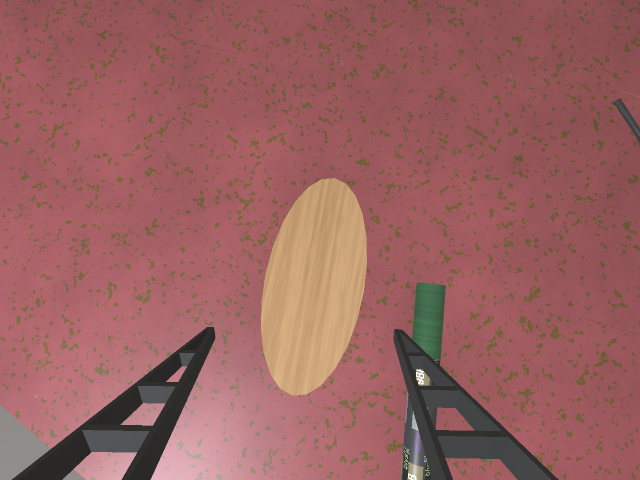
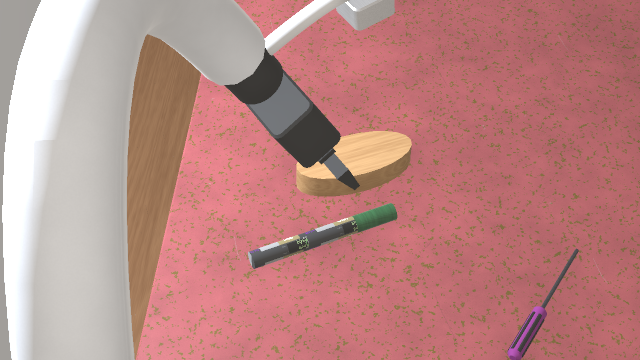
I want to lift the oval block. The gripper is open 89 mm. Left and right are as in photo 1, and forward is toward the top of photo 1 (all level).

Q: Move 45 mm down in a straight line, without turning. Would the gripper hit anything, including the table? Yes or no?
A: Yes
